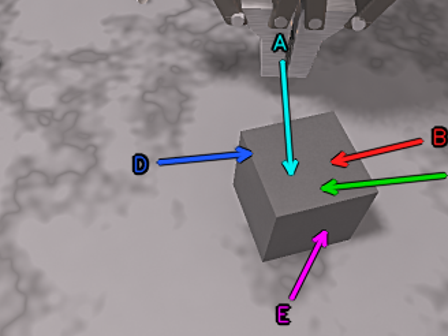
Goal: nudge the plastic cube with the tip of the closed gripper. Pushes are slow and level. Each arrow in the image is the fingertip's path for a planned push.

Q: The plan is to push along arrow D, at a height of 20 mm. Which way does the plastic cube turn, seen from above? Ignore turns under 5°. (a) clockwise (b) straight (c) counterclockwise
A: a
